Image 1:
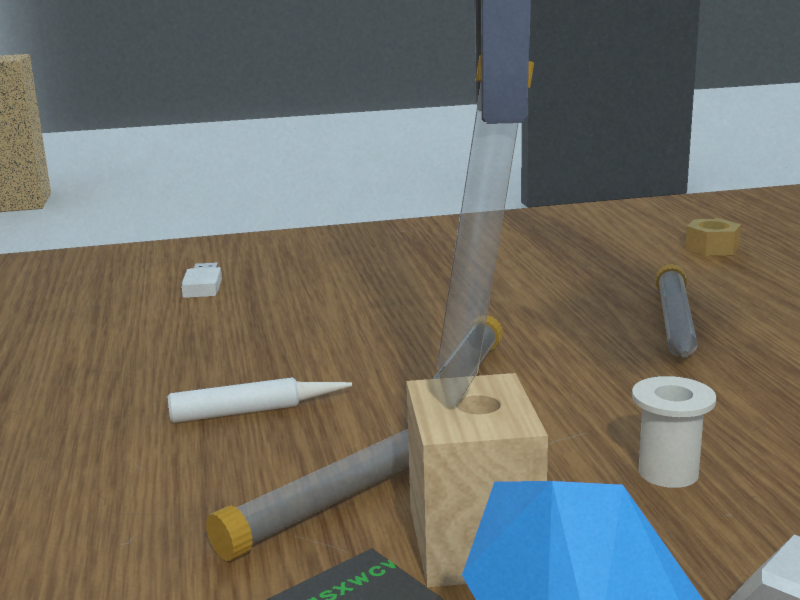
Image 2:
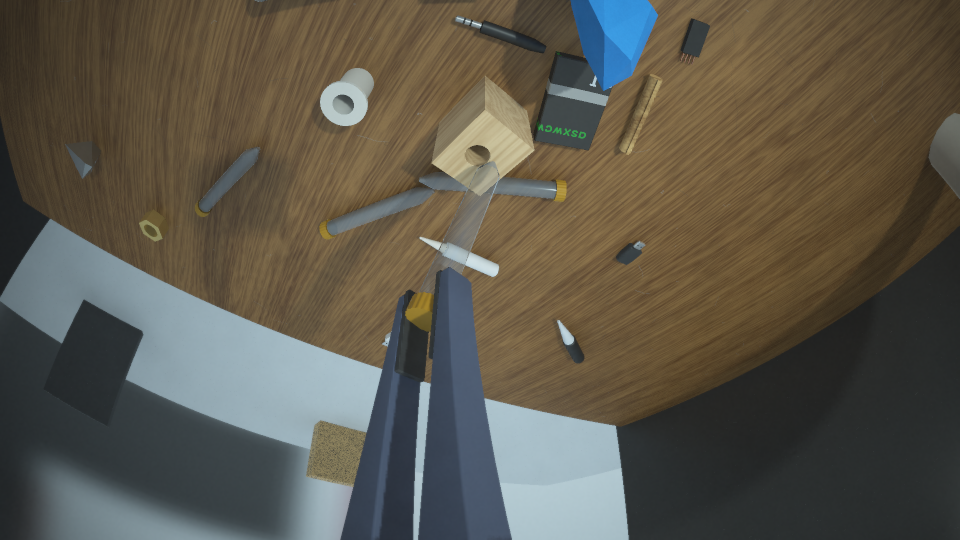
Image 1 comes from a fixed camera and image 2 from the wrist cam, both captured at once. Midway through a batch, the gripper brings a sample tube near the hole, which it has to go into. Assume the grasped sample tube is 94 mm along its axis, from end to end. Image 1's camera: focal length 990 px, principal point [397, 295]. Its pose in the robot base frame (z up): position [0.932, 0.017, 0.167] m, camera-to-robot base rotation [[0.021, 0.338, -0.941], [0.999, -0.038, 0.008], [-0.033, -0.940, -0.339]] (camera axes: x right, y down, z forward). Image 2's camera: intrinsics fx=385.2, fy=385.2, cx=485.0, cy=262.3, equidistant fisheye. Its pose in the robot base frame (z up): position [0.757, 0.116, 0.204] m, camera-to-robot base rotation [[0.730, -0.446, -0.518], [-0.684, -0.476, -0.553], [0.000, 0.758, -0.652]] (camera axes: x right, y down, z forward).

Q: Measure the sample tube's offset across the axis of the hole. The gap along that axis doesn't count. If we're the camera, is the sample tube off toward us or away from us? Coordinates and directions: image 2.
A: away from us
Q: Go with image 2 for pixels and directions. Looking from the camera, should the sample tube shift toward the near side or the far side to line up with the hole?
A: Near side
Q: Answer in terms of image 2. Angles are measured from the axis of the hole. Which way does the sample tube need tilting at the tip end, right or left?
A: Left
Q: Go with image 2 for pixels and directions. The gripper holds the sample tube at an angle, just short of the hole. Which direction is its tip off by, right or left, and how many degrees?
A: Right, 15 degrees
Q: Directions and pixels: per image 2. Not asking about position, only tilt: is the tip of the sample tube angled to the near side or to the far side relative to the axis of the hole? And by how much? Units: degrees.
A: 0 deg
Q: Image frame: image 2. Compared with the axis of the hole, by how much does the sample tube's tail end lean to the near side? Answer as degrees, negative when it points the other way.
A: 0
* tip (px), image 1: [451, 404]
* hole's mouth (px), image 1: [478, 403]
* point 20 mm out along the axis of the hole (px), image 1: [477, 337]
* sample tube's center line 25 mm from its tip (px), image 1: [465, 316]
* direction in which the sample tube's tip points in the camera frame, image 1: [-0.14, 0.98, 0.16]
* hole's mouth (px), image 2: [477, 156]
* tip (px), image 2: [492, 163]
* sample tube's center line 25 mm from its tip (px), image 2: [479, 193]
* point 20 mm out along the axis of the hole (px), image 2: [476, 180]
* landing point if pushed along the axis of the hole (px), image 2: [492, 161]
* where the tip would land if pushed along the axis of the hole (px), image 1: [451, 410]
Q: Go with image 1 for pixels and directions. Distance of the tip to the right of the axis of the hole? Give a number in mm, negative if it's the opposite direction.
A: -7
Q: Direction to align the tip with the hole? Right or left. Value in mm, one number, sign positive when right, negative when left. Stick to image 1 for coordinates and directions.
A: 7
